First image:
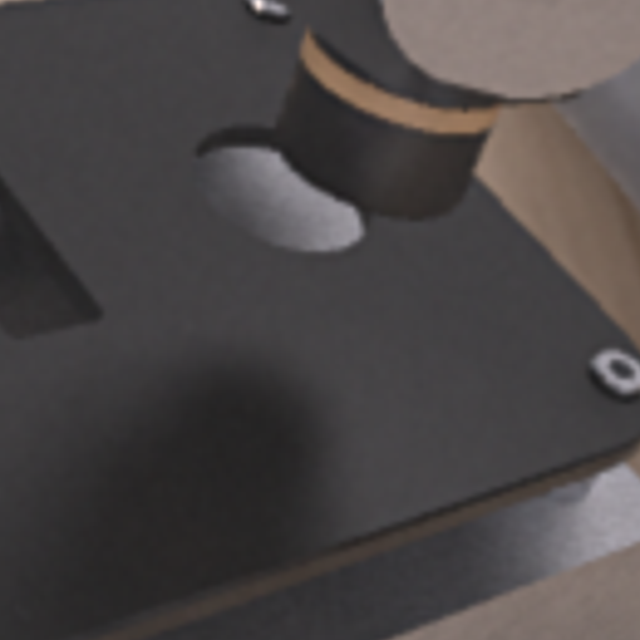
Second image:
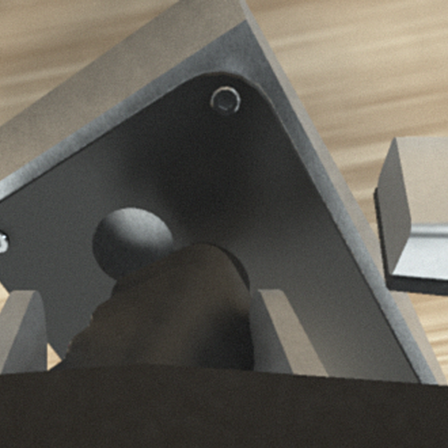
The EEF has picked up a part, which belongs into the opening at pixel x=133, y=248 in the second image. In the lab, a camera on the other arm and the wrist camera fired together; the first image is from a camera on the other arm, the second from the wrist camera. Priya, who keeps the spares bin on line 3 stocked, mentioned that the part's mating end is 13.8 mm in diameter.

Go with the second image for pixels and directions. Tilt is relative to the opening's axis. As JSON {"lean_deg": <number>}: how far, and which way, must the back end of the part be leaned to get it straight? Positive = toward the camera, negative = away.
{"lean_deg": 2}
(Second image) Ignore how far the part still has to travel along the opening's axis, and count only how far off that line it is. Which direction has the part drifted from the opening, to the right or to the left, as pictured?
It has drifted to the right.
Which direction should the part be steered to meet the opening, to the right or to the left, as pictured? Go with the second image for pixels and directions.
It should be steered to the left.
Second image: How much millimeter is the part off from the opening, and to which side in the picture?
12.8 mm to the right
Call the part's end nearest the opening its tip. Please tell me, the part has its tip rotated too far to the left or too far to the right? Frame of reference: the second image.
Too far to the right.
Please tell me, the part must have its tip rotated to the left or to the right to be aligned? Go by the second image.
To the left.
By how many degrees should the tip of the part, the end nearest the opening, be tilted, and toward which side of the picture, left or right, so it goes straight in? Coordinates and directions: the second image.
9° to the left
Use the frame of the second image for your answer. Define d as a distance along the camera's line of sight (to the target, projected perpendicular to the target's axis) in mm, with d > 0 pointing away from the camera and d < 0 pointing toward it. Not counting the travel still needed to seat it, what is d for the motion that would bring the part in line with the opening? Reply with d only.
3.8
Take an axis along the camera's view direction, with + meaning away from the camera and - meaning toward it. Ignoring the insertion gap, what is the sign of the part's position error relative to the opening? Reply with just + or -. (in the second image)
-
